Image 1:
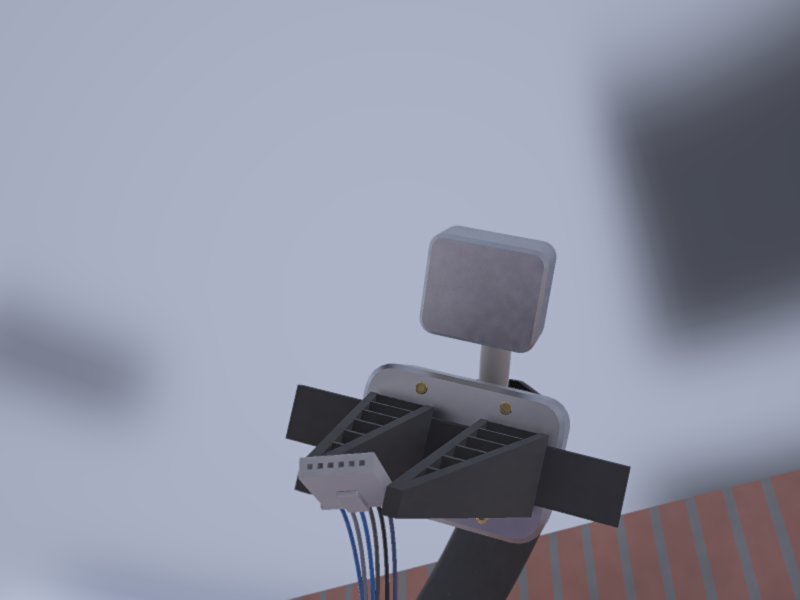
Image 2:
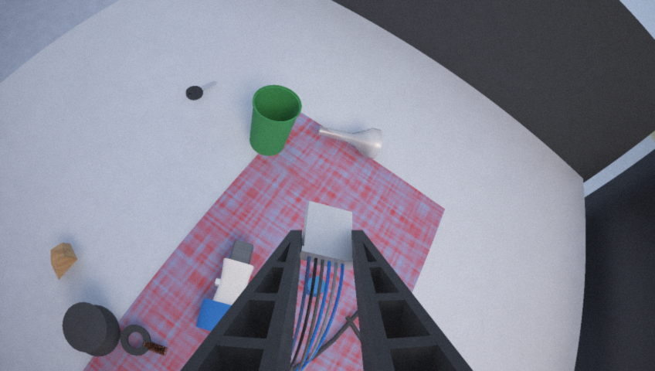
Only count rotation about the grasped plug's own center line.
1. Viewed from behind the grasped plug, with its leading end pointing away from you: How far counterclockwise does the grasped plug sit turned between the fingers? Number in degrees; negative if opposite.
-18.4
